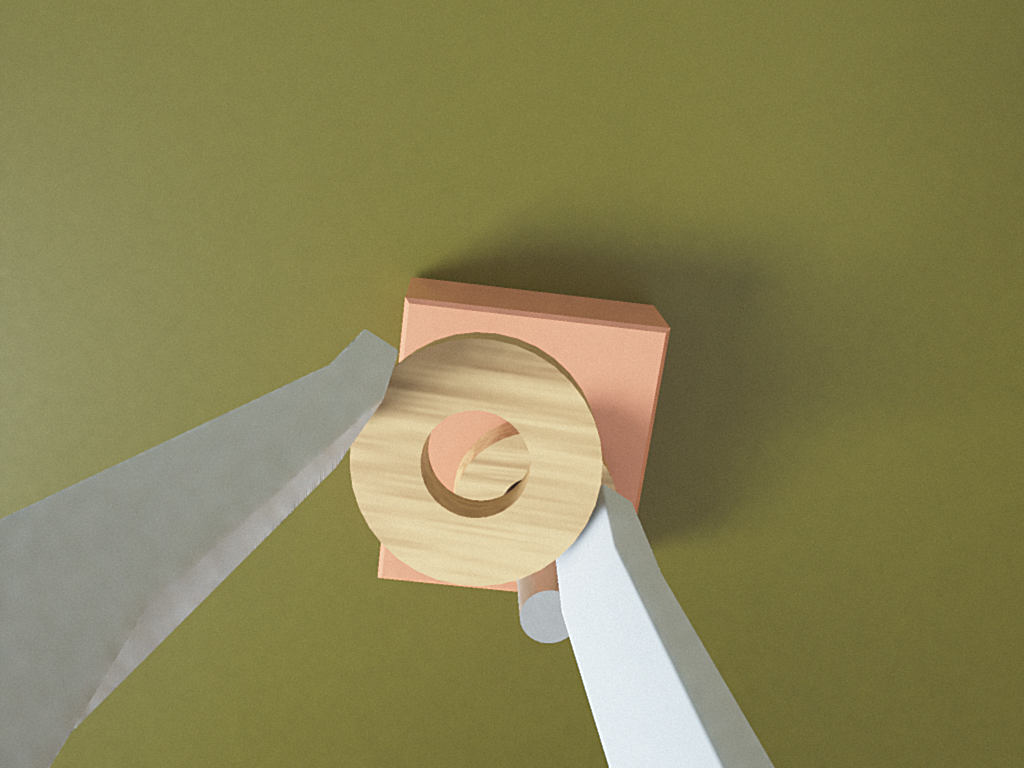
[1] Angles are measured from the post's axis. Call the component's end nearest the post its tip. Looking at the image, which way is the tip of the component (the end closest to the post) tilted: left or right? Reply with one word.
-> right

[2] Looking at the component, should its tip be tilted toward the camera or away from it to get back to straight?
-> toward

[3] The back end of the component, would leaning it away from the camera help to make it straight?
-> Yes

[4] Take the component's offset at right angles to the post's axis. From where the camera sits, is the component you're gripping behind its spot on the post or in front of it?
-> In front

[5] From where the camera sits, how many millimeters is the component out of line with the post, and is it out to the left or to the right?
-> 8.8 mm, to the left

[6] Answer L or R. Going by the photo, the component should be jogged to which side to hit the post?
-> R

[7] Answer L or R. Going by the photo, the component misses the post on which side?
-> L
